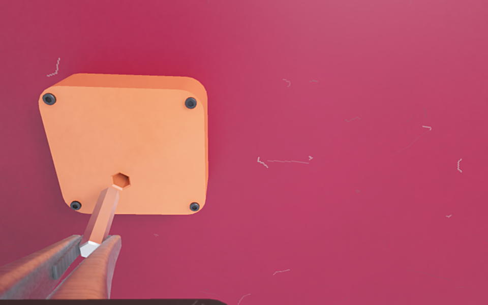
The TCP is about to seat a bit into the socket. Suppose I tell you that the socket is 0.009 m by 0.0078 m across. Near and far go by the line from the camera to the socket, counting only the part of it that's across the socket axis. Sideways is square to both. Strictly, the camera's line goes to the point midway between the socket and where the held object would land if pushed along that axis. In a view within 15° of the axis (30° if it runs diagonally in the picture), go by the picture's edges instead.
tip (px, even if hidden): [110, 193]
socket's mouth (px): [120, 181]
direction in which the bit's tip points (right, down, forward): [-0.18, -0.43, 0.89]
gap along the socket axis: 8 mm
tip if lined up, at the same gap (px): [115, 191]
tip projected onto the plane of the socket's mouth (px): [116, 184]

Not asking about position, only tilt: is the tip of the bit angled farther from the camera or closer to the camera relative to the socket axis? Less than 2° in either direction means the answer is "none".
farther

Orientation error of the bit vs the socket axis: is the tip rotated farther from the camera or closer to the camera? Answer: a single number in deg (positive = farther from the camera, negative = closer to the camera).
6

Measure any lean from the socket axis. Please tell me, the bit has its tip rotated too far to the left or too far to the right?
Too far to the left.

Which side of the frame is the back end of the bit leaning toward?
Right

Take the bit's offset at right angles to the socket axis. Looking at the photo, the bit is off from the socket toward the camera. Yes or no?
No

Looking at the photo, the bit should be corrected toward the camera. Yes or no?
Yes

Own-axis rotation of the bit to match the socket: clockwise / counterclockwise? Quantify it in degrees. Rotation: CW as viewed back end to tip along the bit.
0°
